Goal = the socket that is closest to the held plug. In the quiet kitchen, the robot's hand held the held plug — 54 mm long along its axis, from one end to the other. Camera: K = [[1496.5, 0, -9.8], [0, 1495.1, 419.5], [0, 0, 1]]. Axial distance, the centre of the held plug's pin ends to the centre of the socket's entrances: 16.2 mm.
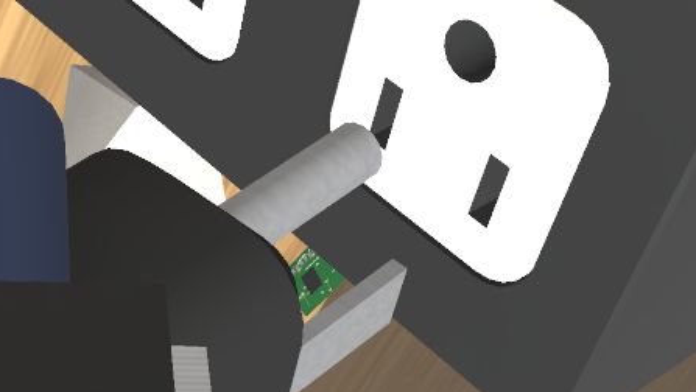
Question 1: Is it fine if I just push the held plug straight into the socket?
No. Tilt the held plug's back end 5 degrees up in the image and 4 degrees away from the camera, pivoting on its tip. Shift the held plug 3 mm up in the image and 2 mm away from the camera. Then push it straight in.
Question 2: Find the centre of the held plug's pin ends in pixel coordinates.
(346, 203)
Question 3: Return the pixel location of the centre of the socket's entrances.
(451, 106)
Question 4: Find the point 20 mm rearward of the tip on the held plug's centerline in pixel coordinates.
(180, 318)
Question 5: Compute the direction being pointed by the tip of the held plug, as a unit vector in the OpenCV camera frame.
[0.74, -0.50, 0.45]
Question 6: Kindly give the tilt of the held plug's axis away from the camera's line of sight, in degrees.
48 degrees
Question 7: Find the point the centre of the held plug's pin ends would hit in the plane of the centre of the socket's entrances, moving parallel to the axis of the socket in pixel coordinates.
(481, 133)
